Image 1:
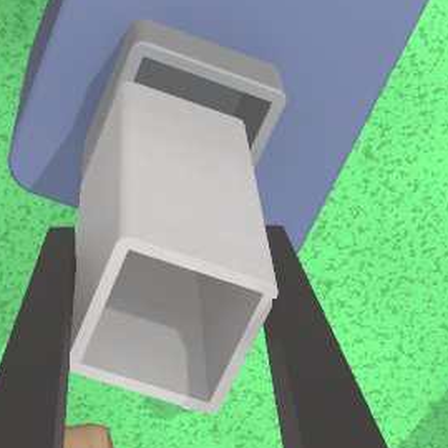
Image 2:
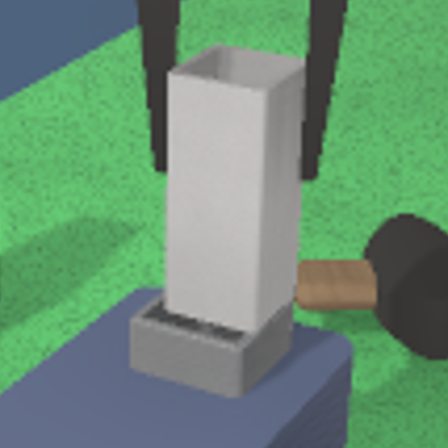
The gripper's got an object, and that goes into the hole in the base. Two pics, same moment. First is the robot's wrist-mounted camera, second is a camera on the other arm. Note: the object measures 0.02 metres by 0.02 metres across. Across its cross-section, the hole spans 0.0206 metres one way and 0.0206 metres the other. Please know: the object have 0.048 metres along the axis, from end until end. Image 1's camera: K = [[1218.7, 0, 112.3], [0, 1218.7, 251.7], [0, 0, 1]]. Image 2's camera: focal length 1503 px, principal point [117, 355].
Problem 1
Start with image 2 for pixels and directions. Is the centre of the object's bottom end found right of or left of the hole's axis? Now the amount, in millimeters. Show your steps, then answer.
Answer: Leading end at [230, 301], hole at [213, 307]
Gap along the axis ≈ 0.1 mm
Pushed straight in, it lands at [230, 302]
Its miss has a component of 17.3 px right
Scale that way ≈ 5.1 px/mm
Offset = 17.3 / 5.1 = 3.4 mm
So: 3.4 mm right
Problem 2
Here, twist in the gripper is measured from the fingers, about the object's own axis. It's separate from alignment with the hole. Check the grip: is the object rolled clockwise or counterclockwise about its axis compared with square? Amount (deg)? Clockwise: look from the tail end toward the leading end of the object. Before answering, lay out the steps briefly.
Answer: Across its leading end, its midline runs from [185, 289] to [276, 313]
Square in the fingers, that would run from [180, 297] to [281, 304]
So it's rolled about 21° clockwise
So: 21° clockwise
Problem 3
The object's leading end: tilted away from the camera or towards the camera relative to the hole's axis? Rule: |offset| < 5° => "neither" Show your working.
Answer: If it were straight, the object would be seen about 63° from end-on
It's seen about 63° from end-on
Its tail end leans 63 - 63 = 0°
So: neither
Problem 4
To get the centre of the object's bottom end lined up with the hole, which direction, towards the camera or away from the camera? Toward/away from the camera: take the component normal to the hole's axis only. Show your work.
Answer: Image 2: leading end at [230, 301], hole at [213, 307]
Image 1: leading end at [161, 157], hole at [182, 139]
Let g be the gap along the axis, d the offset away from image 2's camera, and s the offset to the right in image 2
s ≈ 3.4 mm
In image 2 it looks 1.3 mm out along the axis: 0.89 g + 0.46 d = 1.3
In image 1 it looks 2.4 mm out along the axis: 0.41 g + 0.91 d - 0.01 s = 2.4
Solving: g = 0.1 mm, d = 2.6 mm
So: Towards
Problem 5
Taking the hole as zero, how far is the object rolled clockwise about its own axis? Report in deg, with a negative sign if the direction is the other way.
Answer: 0
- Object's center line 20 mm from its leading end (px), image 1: [164, 218]
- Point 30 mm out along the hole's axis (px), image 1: [190, 233]
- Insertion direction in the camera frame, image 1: [0.01, -0.49, 0.87]
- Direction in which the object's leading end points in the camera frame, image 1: [0.01, -0.49, 0.87]
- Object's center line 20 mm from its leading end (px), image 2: [234, 208]
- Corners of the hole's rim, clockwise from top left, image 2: [141, 316], [191, 275], [283, 299], [236, 342]
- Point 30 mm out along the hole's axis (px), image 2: [217, 164]
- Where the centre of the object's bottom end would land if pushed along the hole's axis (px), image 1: [161, 156]
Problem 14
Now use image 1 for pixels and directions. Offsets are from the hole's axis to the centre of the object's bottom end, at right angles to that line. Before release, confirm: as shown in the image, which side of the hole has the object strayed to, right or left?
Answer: Left
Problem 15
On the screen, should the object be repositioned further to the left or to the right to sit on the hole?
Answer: It should be repositioned further to the right.
